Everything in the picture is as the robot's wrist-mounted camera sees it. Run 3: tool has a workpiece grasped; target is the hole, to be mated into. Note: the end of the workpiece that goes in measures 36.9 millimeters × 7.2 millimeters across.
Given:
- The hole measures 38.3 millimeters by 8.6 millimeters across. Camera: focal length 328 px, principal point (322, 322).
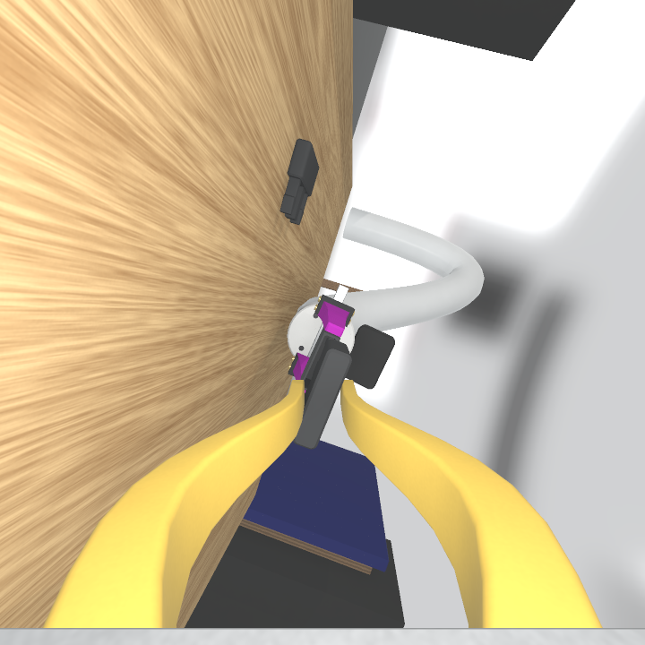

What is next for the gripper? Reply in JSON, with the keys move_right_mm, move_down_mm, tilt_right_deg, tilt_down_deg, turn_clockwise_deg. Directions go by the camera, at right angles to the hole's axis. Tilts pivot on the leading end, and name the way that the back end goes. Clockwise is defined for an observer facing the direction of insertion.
{"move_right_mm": -1.7, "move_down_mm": 9.5, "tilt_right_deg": 0, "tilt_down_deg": 0, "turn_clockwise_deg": 3}

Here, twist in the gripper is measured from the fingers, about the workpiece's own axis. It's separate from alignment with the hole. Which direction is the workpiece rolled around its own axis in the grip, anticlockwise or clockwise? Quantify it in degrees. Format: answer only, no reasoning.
Clockwise, 21 degrees
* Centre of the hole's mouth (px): (319, 363)
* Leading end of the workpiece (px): (321, 369)
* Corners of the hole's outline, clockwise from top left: (325, 334), (337, 339), (313, 391), (301, 386)
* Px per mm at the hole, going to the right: 1.5
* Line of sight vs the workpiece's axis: 16 degrees
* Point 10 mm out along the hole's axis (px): (319, 367)
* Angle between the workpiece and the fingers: 0 degrees

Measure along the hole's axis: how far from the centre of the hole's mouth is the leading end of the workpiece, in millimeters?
Can't tell exactly at this size: roughly 39 to 62 mm. A closer look would settle it.
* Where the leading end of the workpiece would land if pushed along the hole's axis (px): (322, 349)
